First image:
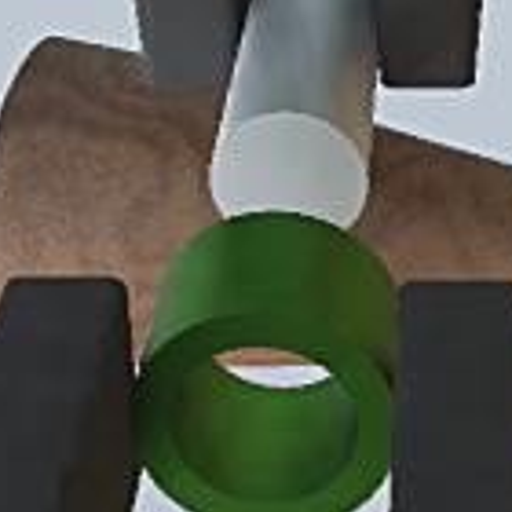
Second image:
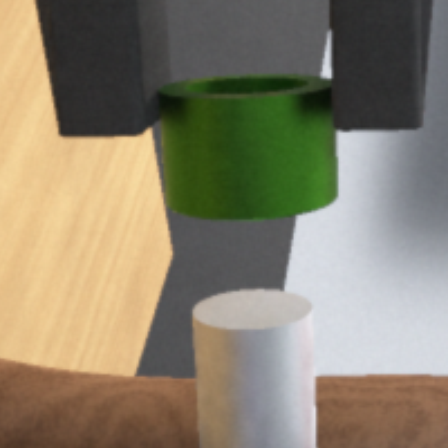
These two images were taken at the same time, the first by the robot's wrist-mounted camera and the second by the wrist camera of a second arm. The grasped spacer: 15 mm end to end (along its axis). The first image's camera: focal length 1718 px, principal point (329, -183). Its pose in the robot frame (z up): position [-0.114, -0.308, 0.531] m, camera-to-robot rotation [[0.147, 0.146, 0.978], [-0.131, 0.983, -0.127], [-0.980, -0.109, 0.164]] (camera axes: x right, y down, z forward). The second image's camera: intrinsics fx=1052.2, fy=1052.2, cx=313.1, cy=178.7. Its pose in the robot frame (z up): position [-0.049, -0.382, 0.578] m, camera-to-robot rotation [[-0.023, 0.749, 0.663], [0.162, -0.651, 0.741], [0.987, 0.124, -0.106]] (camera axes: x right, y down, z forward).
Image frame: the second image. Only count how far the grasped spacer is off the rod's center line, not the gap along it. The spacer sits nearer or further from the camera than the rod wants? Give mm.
Further, 5.8 mm.
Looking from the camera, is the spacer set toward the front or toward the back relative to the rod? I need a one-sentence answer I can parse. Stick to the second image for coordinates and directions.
It is set toward the back.
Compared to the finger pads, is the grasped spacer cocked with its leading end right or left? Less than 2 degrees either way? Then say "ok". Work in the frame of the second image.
ok
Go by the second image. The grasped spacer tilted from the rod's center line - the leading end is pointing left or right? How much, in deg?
right, 0.5 degrees
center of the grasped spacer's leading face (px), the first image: (279, 315)
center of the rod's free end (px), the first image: (288, 181)
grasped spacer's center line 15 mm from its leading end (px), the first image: (263, 426)
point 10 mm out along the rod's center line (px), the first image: (278, 241)
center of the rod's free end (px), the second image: (252, 308)
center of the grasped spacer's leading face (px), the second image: (252, 199)
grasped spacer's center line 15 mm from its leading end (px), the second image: (247, 85)
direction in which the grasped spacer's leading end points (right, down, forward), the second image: [0.03, 0.97, 0.22]
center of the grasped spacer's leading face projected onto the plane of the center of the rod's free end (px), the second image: (256, 293)
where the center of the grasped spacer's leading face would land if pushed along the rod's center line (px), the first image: (292, 233)
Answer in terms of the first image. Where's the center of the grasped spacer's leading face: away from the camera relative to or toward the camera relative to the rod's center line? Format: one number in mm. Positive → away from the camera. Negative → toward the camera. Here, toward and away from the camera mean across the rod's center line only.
5.7
